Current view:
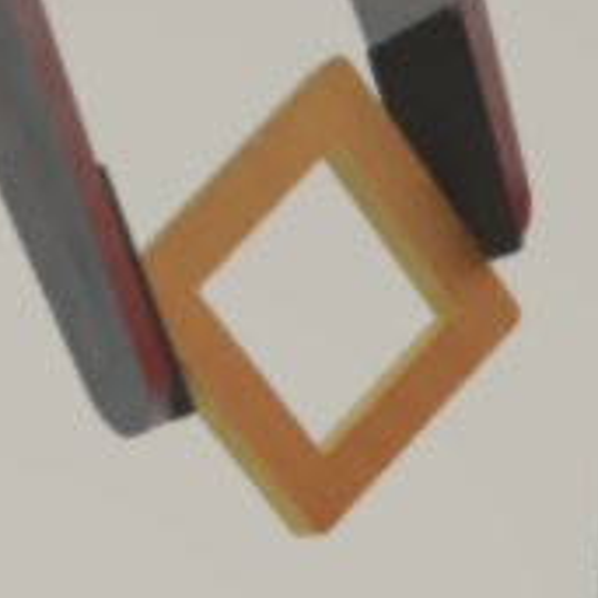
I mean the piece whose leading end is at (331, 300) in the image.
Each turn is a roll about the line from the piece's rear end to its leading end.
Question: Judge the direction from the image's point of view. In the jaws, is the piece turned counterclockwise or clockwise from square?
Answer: counterclockwise
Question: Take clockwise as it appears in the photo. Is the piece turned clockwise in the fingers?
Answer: no
